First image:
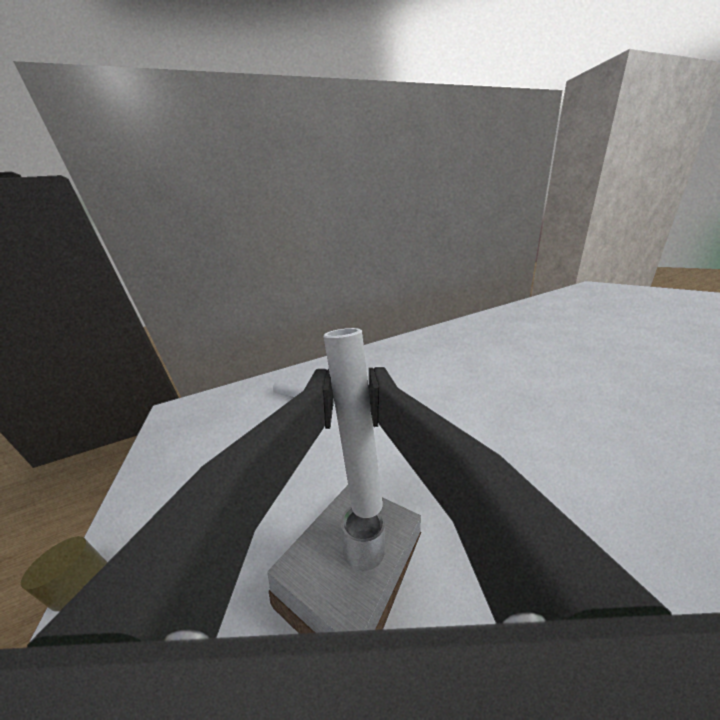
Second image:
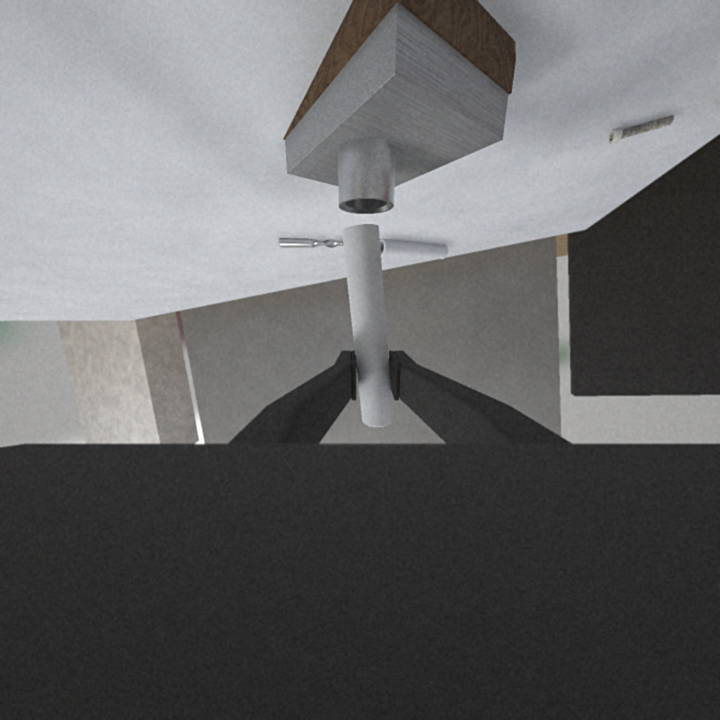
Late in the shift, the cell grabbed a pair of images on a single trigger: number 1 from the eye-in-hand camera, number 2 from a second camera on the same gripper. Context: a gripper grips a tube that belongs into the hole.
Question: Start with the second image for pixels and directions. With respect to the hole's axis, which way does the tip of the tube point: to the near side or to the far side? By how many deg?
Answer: 1 degree to the far side
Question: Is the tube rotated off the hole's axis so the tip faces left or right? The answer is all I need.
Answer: Left
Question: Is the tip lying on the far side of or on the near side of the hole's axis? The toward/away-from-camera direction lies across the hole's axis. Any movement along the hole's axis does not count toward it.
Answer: Far side
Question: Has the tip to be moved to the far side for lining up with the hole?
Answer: No
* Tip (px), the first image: [367, 504]
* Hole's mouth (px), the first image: [363, 521]
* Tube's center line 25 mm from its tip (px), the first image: [362, 470]
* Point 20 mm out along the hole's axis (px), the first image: [362, 493]
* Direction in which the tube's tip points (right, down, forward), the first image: [0.12, 0.95, 0.30]
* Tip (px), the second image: [360, 229]
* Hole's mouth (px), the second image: [366, 206]
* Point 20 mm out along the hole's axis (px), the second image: [365, 251]
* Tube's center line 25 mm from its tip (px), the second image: [365, 280]
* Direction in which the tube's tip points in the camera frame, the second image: [-0.10, -0.96, -0.25]
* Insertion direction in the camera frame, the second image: [0.00, -0.96, -0.27]
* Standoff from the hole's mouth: 9.1 mm
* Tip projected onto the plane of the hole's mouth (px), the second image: [360, 208]
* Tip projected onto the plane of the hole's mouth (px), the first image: [367, 516]
